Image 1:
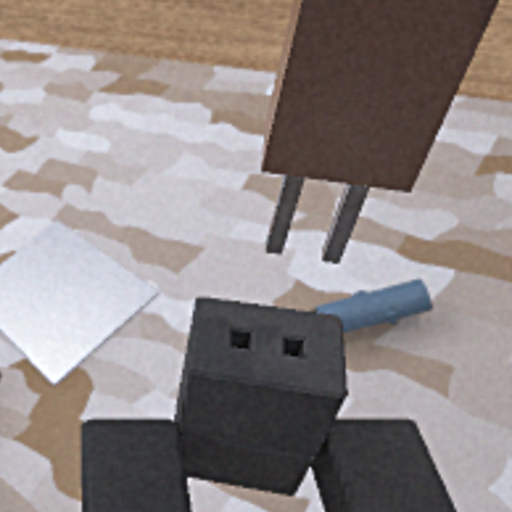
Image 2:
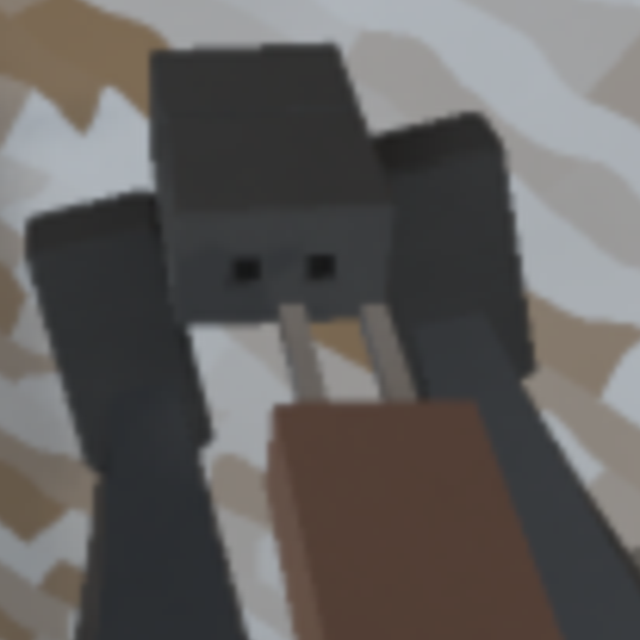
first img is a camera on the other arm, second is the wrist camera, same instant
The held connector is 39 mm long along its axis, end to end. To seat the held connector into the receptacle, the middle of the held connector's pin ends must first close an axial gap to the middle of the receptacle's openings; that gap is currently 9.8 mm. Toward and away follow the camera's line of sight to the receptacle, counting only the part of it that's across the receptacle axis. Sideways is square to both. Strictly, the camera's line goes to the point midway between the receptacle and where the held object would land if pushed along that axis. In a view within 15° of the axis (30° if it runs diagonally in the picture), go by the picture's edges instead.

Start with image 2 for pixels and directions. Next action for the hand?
Twist the held connector 2° counterclockwise, as seen from its back end. Shift the held connector 2.2 mm left and 3.2 mm away from the camera. Then push it straight in.
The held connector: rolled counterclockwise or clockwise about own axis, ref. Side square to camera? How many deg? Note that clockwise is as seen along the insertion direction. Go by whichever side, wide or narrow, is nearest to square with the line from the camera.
clockwise, 18°
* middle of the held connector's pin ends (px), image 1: (301,252)
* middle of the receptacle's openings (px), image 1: (267,342)
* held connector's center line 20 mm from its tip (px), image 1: (362,71)
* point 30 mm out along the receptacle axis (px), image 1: (348,97)
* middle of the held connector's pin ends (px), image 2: (331,315)
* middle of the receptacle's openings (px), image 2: (284,270)
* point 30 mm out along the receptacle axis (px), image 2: (367,602)
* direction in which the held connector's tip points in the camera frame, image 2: [-0.01, -0.55, 0.83]
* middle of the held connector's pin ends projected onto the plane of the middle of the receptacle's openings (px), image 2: (306,225)
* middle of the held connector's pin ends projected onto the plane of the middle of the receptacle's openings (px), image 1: (281,314)
